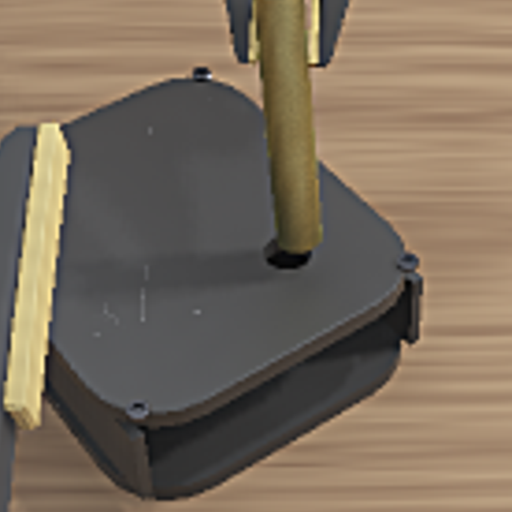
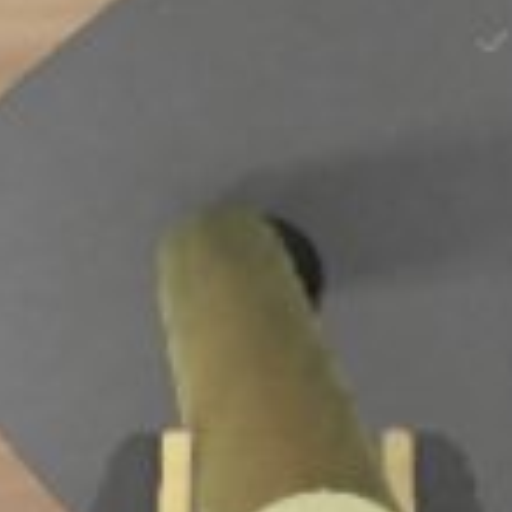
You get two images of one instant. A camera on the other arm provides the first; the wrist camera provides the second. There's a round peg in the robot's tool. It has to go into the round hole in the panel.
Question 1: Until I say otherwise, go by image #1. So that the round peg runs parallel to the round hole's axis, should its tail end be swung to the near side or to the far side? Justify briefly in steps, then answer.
If it were straight, the round peg would be seen about 46° from end-on
It's seen about 53° from end-on
Its tail end leans 53 - 46 = 7° to the far side, so its leading end points to the near side
=> Near side
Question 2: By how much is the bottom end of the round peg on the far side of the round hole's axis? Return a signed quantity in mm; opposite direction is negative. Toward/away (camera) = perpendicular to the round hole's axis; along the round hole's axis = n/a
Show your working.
Leading end at [299, 238], round hole at [287, 252]
Gap along the axis ≈ 6.7 mm
Pushed straight in, it lands at [299, 258]
Its miss has a component of 6.5 px to the near side
Scale that way ≈ 2.97 px/mm
Offset = 6.5 / 2.97 = 2.2 mm
=> -2.2
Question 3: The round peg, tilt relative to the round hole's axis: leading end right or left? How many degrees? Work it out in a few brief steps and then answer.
Leading end at [299, 238]
50 mm back along its center line: [283, 52]
If it were straight, that would be at [297, 68]
The difference has a component of 14.0 px left
At about 4.66 px/mm, that's 14.0 / 4.66 = 3.0 mm
Its tail end leans asin(3.0 / 50) = 3° that way, so its leading end points right
=> 3° right
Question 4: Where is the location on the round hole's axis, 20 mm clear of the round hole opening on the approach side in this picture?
[286, 190]
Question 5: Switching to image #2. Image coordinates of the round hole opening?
[257, 283]
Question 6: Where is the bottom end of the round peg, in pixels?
[222, 270]
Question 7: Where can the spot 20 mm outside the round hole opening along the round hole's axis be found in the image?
[263, 318]
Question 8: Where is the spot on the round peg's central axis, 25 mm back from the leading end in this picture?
[249, 358]
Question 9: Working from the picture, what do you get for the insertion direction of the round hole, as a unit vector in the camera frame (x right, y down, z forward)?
[-0.04, -0.28, 0.96]
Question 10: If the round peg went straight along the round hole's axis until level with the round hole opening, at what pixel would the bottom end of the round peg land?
[222, 260]
